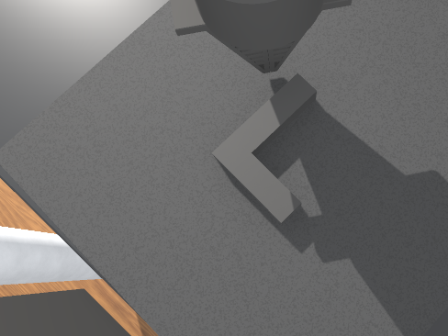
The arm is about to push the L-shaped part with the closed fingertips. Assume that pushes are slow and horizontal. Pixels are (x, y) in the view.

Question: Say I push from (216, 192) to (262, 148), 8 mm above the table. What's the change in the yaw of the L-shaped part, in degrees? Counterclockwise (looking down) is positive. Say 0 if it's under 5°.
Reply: 0
